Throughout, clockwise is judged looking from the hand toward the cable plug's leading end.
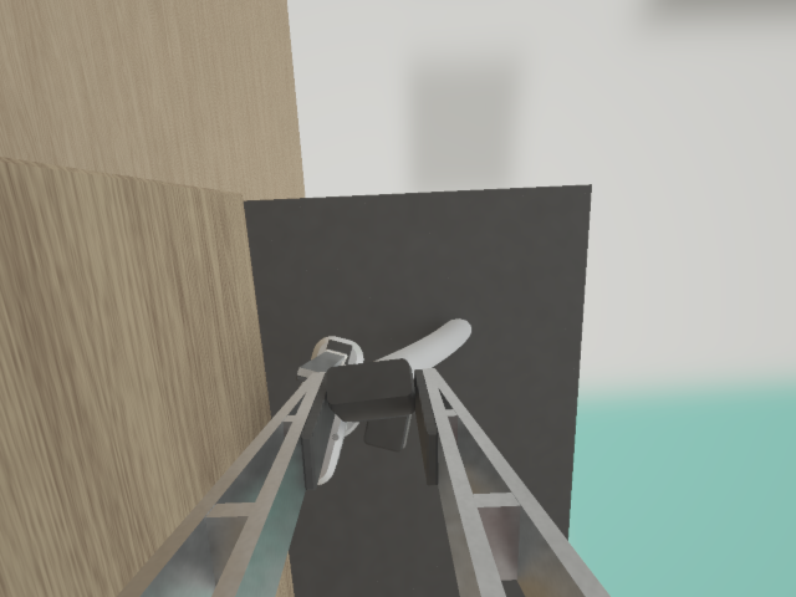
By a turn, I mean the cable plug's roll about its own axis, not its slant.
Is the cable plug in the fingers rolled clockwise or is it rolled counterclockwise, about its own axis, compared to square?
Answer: counterclockwise
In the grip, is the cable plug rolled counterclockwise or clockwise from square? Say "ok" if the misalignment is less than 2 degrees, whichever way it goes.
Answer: counterclockwise
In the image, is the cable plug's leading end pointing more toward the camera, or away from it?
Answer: away
